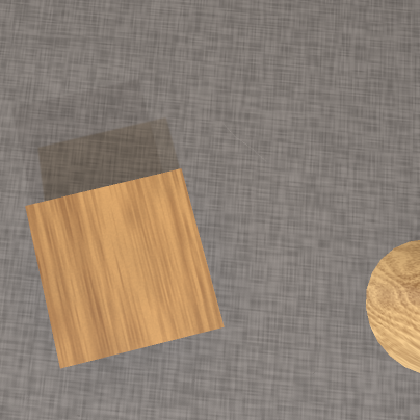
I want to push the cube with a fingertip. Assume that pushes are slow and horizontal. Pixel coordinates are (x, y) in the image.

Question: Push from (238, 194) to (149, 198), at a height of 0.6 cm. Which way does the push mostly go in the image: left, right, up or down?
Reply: left

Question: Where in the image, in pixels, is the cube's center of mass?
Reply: (123, 270)

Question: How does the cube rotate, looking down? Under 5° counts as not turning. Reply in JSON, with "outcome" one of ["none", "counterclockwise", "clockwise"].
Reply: {"outcome": "counterclockwise"}
